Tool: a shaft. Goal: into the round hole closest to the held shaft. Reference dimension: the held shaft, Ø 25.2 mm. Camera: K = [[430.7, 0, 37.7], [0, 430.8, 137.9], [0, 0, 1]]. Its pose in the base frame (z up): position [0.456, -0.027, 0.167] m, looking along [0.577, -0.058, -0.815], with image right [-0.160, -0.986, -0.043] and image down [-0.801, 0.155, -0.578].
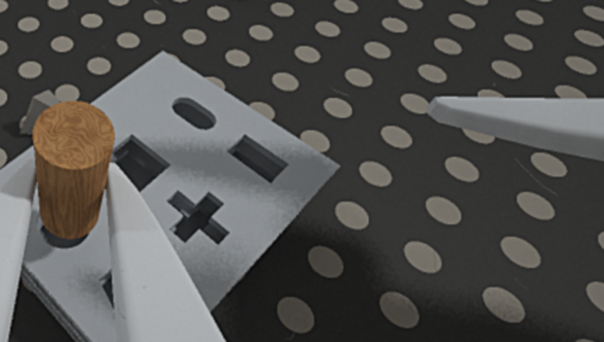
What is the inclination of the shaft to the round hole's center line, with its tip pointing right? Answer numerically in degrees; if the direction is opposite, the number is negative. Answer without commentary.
0
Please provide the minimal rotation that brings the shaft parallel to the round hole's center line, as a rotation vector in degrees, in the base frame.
[0, 2, 0]
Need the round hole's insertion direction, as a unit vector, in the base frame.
[0.00, 0.00, -1.00]
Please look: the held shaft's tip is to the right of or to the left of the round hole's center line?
right
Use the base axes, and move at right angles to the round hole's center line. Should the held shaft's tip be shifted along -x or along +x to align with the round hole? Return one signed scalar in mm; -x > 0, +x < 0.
-4.5
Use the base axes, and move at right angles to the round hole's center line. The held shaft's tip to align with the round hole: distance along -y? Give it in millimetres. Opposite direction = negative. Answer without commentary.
-1.4
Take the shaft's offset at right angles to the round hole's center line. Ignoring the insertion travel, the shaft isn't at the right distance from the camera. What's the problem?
It's too close to the camera.
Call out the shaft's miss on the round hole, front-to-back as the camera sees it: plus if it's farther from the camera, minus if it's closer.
-4.0 mm
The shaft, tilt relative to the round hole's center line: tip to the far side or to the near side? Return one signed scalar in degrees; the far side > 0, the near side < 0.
2
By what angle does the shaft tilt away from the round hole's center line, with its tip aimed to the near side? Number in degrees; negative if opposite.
-2
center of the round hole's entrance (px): (63, 222)
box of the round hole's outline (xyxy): [36, 197, 91, 248]
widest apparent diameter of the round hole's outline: 55 px
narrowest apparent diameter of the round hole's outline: 51 px
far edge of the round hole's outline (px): (64, 197)
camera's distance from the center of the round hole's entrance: 20.5 cm
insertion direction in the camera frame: [0.04, 0.58, 0.81]
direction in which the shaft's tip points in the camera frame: [0.04, 0.55, 0.84]
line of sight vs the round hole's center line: 24°
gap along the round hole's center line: 21.4 mm
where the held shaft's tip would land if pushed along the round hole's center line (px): (68, 230)
